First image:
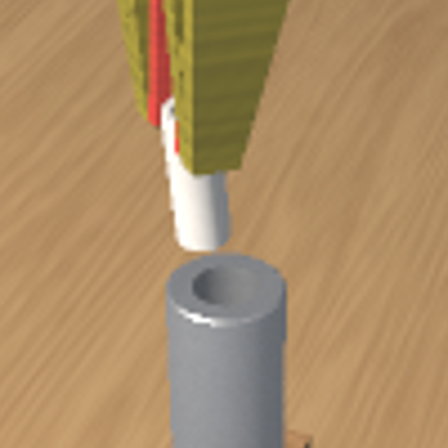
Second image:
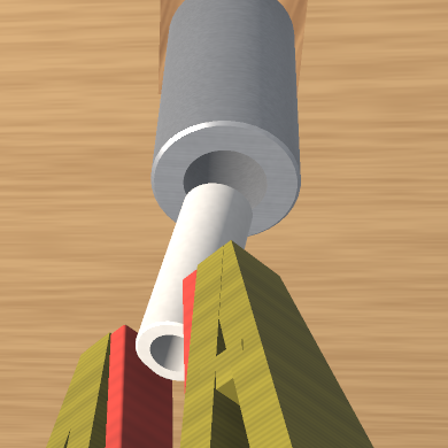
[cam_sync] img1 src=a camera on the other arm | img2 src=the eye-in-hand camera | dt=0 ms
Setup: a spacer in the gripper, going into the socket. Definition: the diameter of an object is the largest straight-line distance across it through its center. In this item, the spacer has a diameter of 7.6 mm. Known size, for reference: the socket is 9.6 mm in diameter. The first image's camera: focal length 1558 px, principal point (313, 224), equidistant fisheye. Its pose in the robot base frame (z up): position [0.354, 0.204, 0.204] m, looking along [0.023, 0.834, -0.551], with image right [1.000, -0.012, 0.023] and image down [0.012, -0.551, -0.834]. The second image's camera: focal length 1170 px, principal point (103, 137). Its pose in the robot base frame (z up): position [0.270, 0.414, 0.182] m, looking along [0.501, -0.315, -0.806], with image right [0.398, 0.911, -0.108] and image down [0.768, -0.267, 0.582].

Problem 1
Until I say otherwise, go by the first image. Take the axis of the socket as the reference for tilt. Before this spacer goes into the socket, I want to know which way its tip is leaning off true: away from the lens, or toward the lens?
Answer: Away from the lens
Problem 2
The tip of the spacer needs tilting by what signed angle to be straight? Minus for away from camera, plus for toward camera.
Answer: +7.8°
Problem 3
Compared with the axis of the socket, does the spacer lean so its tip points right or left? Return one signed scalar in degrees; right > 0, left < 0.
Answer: 4.4
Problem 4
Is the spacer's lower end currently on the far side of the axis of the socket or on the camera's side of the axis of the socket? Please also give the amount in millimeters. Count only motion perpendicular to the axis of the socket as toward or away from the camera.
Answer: 1 mm to the far side
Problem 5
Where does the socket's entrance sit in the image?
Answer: (225, 285)
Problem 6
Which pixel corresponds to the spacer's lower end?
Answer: (204, 233)
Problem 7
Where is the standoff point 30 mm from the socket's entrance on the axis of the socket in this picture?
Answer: (224, 99)
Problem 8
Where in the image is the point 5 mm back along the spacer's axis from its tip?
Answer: (200, 206)
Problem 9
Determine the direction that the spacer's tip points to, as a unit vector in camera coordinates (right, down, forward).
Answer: [0.05, 0.75, 0.66]
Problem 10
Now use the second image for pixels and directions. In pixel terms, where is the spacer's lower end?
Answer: (217, 211)
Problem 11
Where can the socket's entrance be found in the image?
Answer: (225, 184)
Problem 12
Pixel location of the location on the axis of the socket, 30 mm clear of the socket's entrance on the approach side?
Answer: (217, 380)
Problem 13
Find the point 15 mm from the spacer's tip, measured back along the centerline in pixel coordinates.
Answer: (188, 305)
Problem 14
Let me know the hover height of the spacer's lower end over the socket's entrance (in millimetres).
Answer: 9
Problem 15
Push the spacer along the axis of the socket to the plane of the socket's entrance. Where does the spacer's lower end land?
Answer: (219, 163)
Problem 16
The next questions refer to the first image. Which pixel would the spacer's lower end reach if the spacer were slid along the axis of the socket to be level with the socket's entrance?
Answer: (205, 283)
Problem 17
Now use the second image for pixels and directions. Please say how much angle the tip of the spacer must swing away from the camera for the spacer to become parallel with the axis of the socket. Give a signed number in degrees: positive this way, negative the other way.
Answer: -0.7
